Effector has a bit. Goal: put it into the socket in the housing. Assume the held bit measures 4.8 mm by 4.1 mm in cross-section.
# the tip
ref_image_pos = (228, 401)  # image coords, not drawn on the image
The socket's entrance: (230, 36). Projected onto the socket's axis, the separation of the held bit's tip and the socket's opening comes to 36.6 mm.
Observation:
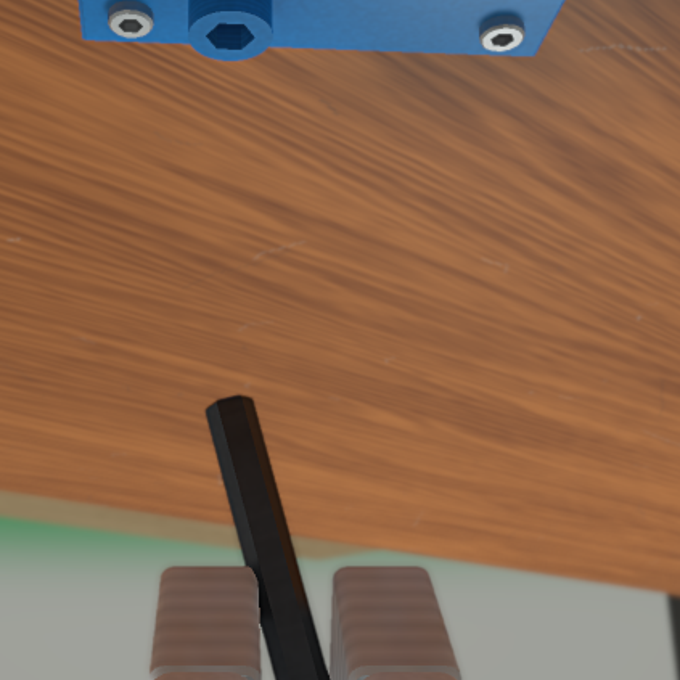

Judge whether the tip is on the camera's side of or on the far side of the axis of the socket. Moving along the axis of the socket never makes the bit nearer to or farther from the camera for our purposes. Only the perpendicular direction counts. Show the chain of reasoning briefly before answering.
Tip at (228, 401), socket at (230, 36)
Gap along the axis ≈ 36.6 mm
Pushed straight in, it lands at (228, 68)
Its miss has a component of 31.6 px away from the camera
Scale that way ≈ 5.6 px/mm
Offset = 31.6 / 5.6 = 5.6 mm
Answer: far side
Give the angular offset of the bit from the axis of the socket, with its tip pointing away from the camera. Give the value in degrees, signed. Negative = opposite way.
-2
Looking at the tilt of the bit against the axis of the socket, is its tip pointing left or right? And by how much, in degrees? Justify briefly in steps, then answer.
Tip at (228, 401)
20 mm back along its center line: (283, 609)
If it were straight, that would be at (227, 616)
The difference has a component of 56.2 px right
At about 11.15 px/mm, that's 56.2 / 11.15 = 5.0 mm
Its tail end leans asin(5.0 / 20) = 14° that way, so its tip points left
Answer: left, 14°
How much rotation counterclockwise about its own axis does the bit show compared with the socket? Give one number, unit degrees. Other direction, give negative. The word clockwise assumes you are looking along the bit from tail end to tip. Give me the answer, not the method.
4
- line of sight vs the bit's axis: 76°
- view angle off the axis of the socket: 55°
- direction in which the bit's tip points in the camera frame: [-0.25, -0.93, 0.28]
